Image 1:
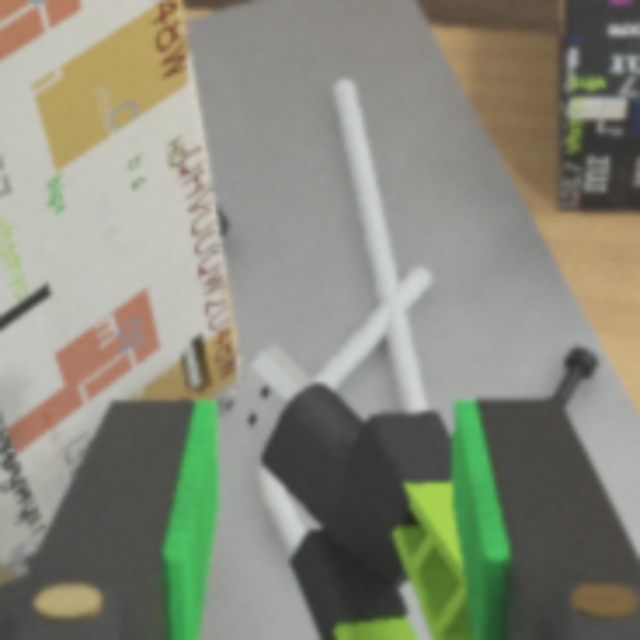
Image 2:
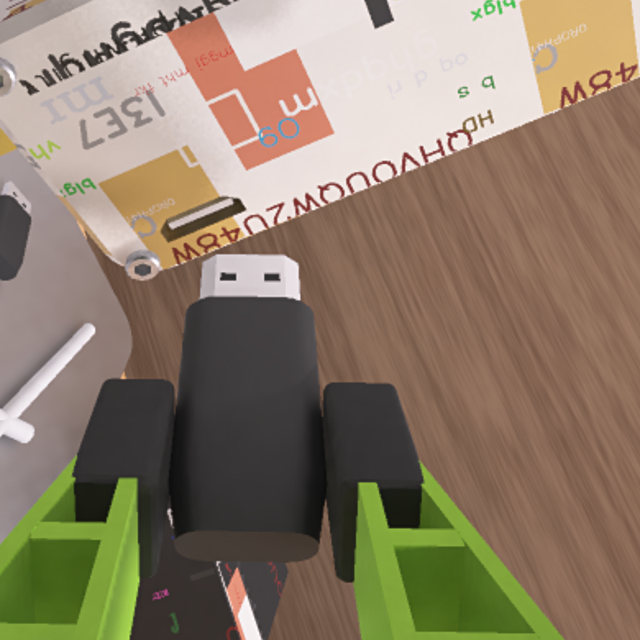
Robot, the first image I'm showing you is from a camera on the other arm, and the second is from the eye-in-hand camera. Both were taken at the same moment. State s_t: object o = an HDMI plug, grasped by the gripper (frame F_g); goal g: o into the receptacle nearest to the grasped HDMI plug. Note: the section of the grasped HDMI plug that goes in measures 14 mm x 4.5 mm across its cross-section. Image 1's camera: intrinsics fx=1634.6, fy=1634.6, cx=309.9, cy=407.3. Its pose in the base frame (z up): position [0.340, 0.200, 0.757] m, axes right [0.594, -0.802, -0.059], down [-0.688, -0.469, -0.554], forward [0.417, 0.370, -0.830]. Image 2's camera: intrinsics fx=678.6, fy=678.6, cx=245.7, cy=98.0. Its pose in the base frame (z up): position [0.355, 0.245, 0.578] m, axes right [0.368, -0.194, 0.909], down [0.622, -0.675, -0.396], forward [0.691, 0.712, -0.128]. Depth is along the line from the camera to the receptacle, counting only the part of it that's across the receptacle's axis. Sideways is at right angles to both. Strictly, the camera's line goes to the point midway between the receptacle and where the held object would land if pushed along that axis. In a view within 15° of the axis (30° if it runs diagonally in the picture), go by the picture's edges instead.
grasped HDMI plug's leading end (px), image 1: (250, 381)
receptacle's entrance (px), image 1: (195, 368)
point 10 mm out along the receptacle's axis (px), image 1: (237, 406)
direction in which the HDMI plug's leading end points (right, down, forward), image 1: [-0.67, -0.67, 0.32]
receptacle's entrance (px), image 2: (200, 217)
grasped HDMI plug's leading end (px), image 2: (250, 263)
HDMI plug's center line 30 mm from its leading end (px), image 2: (247, 475)
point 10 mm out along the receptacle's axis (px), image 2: (205, 263)
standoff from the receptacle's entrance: 12 mm
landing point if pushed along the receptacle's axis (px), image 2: (241, 210)
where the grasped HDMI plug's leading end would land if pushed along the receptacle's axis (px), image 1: (200, 336)
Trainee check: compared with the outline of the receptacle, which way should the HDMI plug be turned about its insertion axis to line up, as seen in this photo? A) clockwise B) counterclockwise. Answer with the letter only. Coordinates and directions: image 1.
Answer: B
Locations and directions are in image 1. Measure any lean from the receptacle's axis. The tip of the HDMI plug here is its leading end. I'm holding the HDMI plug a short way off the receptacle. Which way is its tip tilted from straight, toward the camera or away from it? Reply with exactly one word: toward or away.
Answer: toward
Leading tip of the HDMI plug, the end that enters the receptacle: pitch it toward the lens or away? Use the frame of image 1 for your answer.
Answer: Away
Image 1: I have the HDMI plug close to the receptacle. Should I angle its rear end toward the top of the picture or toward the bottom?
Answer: Top
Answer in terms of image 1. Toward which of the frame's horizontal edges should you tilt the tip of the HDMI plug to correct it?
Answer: Toward the bottom edge
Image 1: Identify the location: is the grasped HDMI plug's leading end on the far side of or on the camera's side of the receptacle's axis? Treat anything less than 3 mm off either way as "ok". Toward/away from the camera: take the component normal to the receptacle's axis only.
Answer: camera's side
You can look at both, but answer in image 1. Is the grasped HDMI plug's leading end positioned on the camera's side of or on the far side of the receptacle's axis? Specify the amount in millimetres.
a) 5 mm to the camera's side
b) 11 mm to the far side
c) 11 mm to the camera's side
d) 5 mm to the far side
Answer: a
